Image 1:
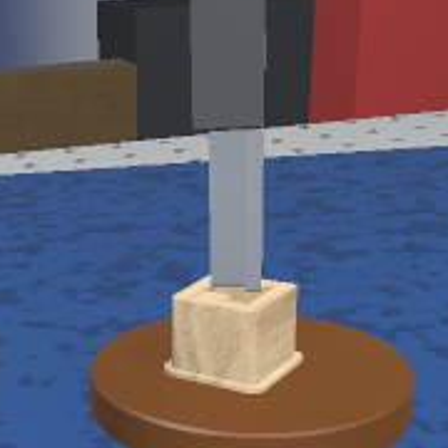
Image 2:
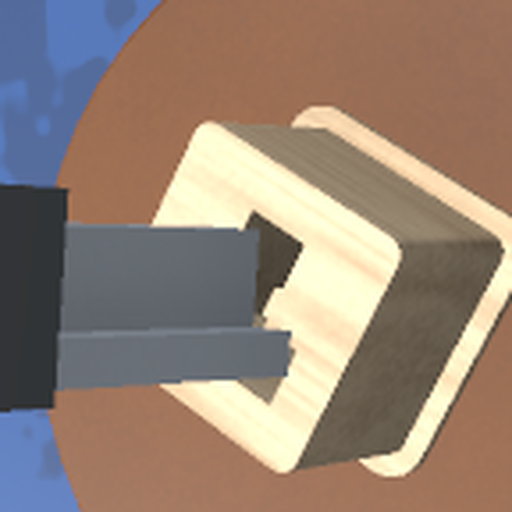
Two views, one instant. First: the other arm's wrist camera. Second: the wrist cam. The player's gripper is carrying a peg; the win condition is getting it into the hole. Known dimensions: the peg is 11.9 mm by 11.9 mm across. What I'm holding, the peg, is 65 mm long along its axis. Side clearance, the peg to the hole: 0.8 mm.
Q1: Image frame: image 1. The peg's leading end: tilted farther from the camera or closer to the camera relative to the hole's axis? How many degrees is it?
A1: 1.7° farther
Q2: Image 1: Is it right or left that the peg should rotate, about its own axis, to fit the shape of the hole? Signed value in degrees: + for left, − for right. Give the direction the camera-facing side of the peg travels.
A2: 26.2
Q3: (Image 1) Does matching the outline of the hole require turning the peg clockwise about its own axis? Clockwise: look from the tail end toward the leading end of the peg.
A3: yes
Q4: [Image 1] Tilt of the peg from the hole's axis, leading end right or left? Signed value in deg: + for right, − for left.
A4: 1.3
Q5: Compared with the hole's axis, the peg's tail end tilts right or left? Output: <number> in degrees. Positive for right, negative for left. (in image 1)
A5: -1.3
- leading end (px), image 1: x=235, y=284
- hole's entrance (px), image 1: x=235, y=291
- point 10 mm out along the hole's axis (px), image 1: x=236, y=251
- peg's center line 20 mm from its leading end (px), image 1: x=236, y=204
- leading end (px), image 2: x=236, y=298
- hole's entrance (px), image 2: x=244, y=295
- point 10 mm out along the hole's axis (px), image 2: x=177, y=299
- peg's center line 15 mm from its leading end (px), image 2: x=127, y=300
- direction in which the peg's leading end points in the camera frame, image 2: [0.67, 0.00, 0.75]
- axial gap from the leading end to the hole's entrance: 1.7 mm
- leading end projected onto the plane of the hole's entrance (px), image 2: x=247, y=298
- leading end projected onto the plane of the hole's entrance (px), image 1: x=235, y=290
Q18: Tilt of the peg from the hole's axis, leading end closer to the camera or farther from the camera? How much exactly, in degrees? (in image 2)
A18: 1.6° closer
